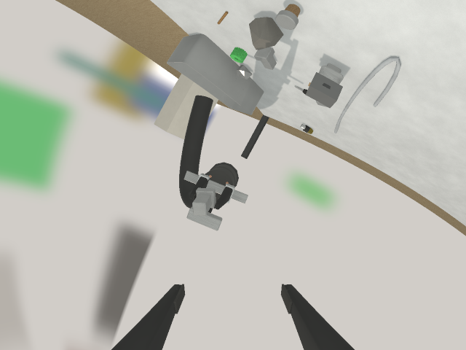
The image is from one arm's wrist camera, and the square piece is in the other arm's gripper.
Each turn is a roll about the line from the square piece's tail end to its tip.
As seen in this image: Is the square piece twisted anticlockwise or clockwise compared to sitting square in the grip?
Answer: Anticlockwise

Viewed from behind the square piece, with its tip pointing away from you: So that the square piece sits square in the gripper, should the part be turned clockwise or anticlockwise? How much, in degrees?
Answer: 22° anticlockwise

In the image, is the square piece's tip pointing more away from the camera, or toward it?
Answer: Toward

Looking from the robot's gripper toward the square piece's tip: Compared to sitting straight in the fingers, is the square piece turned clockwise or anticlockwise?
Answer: Clockwise

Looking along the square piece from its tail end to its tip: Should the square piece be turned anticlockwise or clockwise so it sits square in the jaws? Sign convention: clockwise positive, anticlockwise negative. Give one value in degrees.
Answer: -22
